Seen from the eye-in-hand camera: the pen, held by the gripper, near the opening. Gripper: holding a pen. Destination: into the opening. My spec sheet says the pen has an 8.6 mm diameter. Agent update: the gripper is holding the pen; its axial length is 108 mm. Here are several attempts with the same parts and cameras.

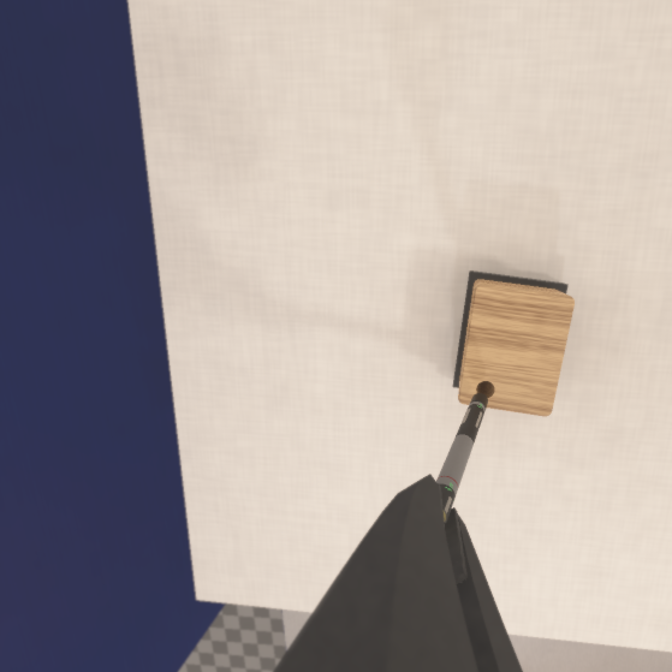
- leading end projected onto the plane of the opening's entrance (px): (480, 392)

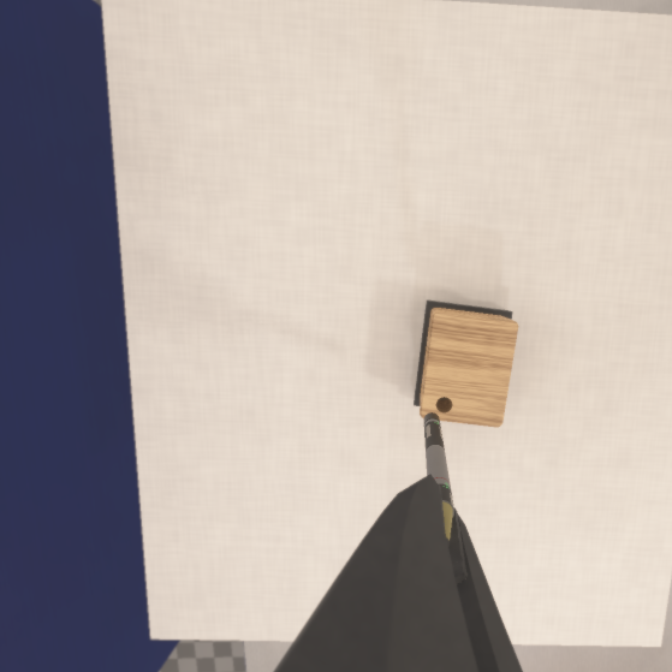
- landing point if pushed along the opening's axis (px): (430, 403)

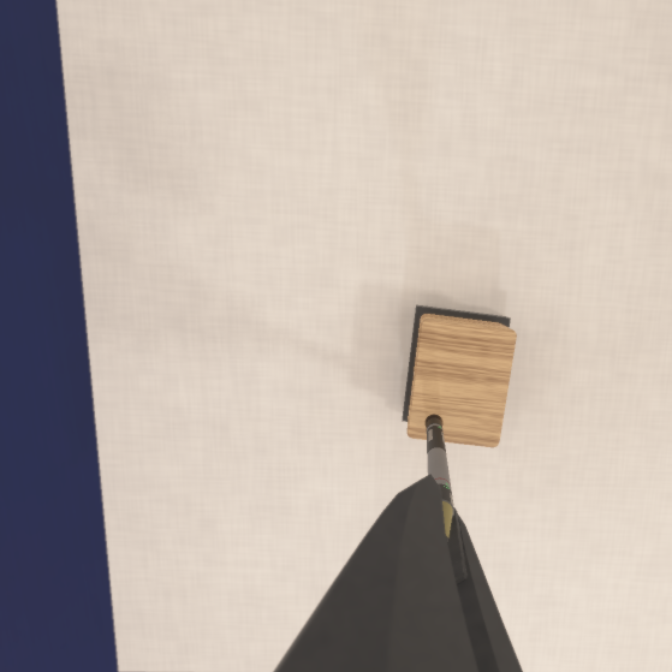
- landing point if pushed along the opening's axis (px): (434, 423)

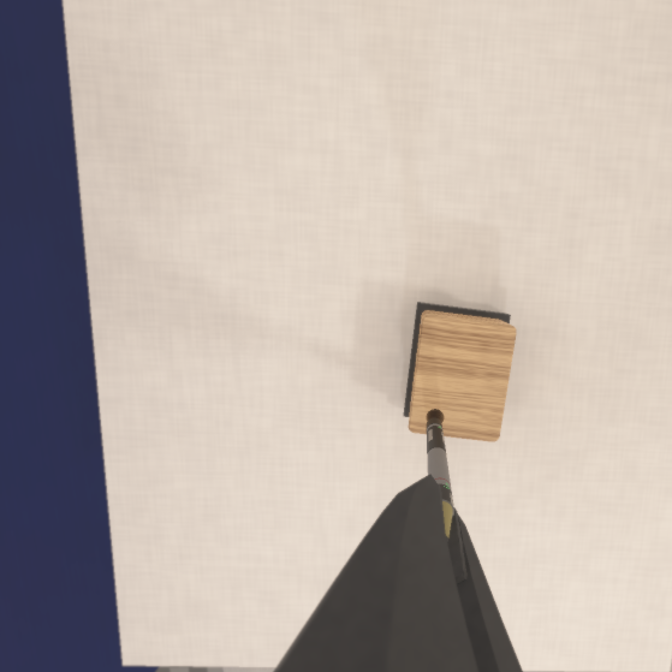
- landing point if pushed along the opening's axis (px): (433, 420)

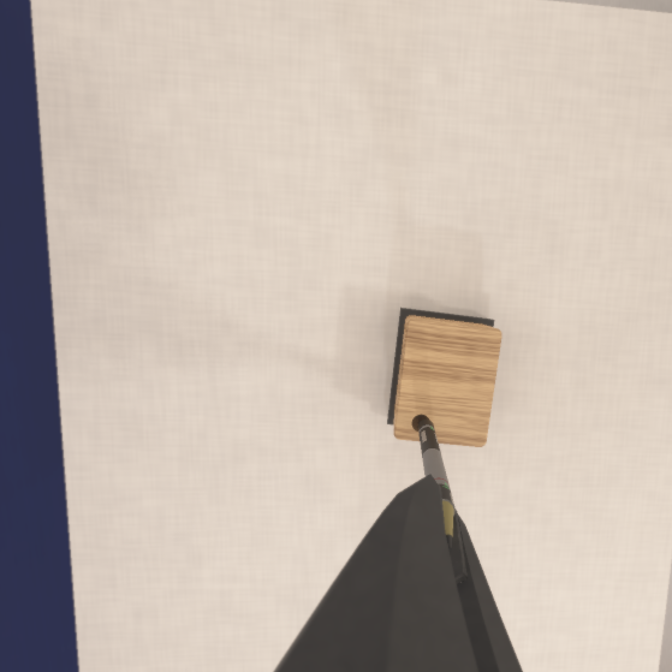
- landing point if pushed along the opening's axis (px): (425, 425)

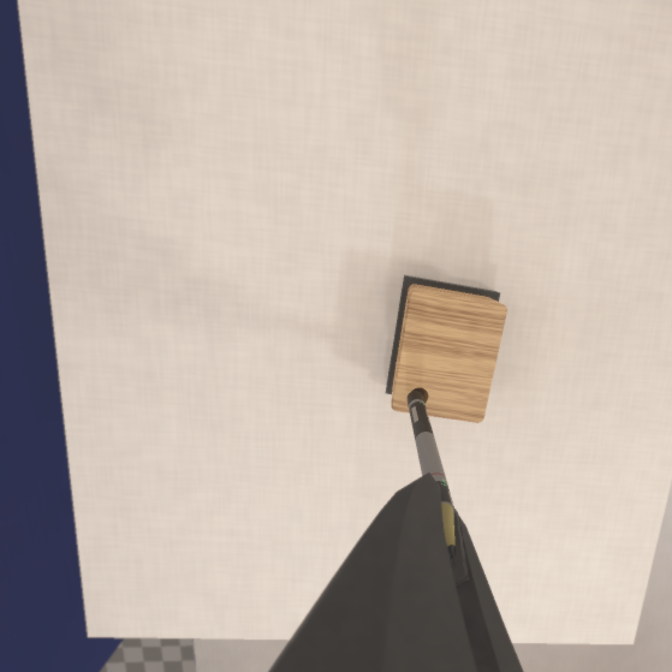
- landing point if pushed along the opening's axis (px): (414, 395)

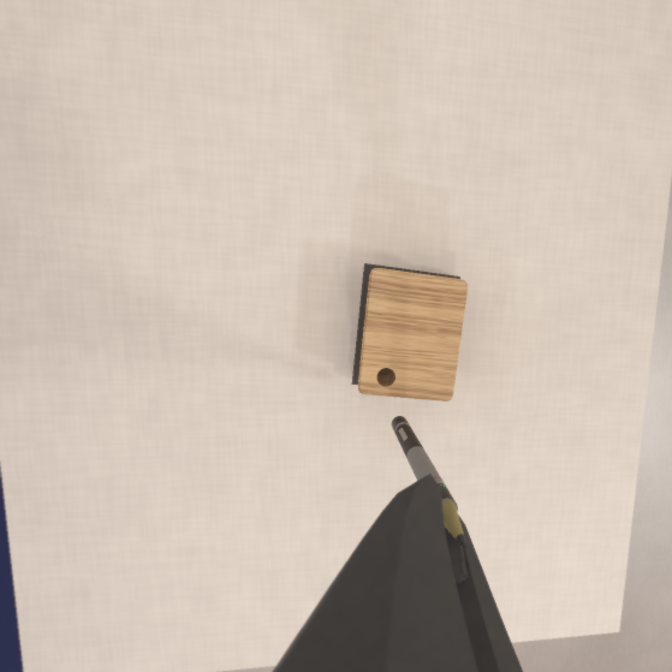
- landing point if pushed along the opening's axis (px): (398, 421)

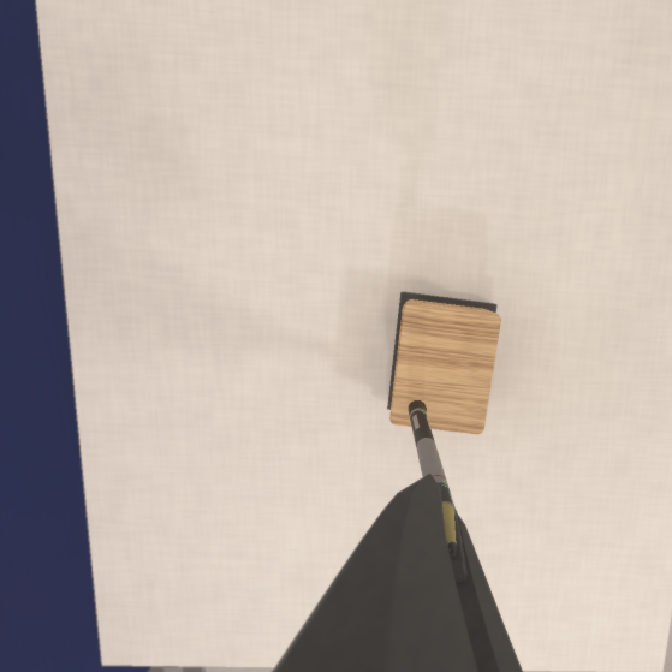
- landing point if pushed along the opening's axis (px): (415, 406)
